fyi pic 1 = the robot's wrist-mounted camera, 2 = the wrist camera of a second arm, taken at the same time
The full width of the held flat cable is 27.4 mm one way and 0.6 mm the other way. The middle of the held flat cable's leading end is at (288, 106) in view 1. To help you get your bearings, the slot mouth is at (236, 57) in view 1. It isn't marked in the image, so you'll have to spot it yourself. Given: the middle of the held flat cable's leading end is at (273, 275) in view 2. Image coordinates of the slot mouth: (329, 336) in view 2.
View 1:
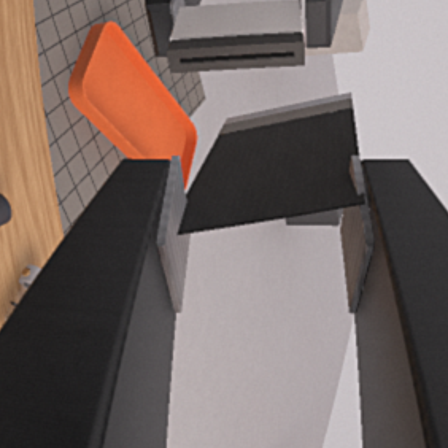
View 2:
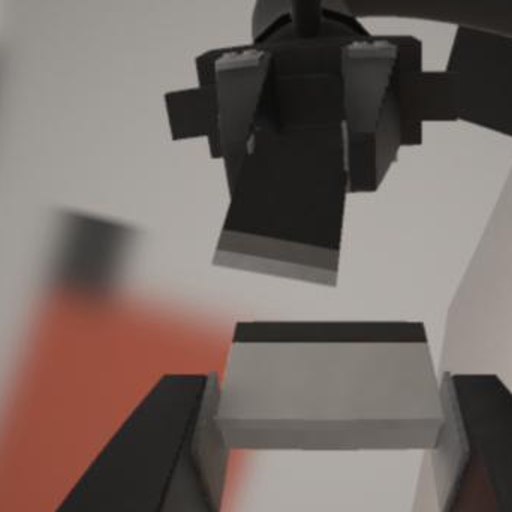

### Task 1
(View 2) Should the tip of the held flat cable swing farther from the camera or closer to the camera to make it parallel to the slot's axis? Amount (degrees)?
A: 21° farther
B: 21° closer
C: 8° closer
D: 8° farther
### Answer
B
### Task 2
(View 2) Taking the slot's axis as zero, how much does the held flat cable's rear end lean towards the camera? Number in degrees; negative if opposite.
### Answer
21
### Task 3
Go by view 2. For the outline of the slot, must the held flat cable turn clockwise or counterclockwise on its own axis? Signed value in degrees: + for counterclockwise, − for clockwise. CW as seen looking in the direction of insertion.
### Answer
-12
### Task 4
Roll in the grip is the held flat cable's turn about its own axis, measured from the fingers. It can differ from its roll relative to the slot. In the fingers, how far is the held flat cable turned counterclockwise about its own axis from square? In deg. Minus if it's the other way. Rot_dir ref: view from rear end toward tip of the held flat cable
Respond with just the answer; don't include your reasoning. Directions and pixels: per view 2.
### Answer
15
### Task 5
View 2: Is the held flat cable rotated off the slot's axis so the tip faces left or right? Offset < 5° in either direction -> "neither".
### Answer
neither
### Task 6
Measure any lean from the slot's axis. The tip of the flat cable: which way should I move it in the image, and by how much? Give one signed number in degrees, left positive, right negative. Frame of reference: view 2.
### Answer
-3°
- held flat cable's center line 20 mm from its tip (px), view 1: (279, 141)
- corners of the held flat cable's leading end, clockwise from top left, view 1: (229, 117), (348, 92), (349, 95), (229, 120)
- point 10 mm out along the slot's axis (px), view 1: (234, 81)
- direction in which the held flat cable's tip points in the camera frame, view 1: [0.13, -0.36, 0.92]
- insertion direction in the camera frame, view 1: [0.01, -0.66, 0.75]
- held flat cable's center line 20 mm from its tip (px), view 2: (287, 209)
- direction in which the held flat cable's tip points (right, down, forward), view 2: [-0.09, 0.87, -0.49]
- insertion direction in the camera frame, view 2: [0.00, 0.65, -0.76]
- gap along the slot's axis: 20.6 mm
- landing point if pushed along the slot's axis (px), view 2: (263, 335)
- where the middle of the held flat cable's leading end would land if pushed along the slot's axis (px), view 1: (285, 54)
